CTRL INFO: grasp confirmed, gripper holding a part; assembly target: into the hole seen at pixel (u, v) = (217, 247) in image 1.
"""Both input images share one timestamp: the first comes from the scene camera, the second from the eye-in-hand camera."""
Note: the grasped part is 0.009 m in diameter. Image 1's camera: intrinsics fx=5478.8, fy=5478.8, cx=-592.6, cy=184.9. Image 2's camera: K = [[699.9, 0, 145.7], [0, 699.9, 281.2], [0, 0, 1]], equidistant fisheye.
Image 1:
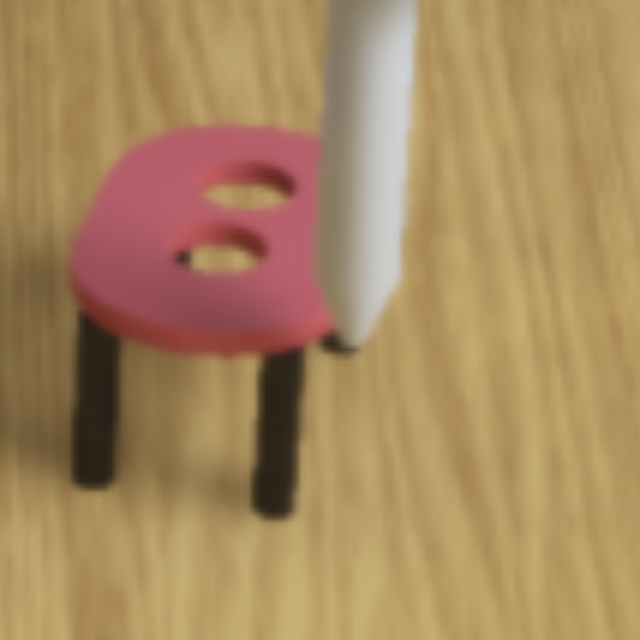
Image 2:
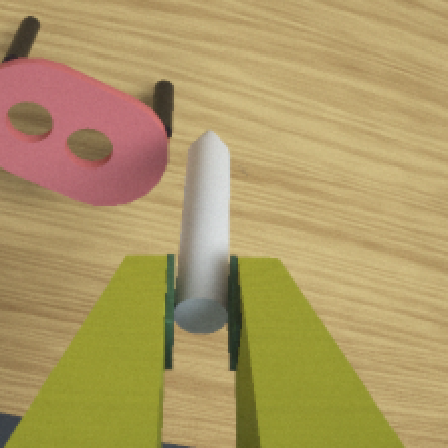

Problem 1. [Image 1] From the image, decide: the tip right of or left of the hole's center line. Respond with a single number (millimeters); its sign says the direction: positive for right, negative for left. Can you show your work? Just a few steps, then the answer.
Tip at [352, 341], hole at [217, 247]
Gap along the axis ≈ 2.9 mm
Pushed straight in, it lands at [350, 365]
Its miss has a component of 140.2 px right
Scale that way ≈ 9.34 px/mm
Offset = 140.2 / 9.34 = 15.0 mm
So: 15.0
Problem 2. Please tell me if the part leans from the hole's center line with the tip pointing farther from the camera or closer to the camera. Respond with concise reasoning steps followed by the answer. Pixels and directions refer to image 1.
Tip at [352, 341]
30 mm back along its center line: [366, 86]
If it were straight, that would be at [369, 91]
The difference has a component of 5.3 px farther from the camera
At about 4.47 px/mm, that's 5.3 / 4.47 = 1.2 mm
Its rear end leans asin(1.2 / 30) = 2° that way, so its tip points closer to the camera
So: Closer
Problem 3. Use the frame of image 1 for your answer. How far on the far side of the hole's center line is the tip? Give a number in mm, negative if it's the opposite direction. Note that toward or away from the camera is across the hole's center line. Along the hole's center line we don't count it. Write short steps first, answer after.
Image 1: tip at [352, 341], hole at [217, 247]
Image 2: tip at [209, 134], hole at [88, 149]
Let g be the gap along the axis, d the offset away from image 1's camera, and s the offset to the right in image 1
s ≈ 15.0 mm
In image 1 it looks -9.2 mm out along the axis: 0.87 g + 0.49 d - 0.01 s = -9.2
In image 2 it looks 25.2 mm across the axis (right is positive): -1.0 d + 0.1 s = 25.2
Solving: g = 2.9 mm, d = -23.7 mm
So: -23.7
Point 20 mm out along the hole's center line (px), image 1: [226, 87]
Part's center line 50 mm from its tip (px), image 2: [201, 299]
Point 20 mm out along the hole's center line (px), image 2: [77, 203]
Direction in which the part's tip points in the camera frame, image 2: [0.09, -0.71, 0.70]
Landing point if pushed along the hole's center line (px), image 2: [208, 127]
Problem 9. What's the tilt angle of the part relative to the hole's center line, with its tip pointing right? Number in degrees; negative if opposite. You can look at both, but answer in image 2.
2
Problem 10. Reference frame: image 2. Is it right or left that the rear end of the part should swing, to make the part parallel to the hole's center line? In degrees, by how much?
Right, 2°
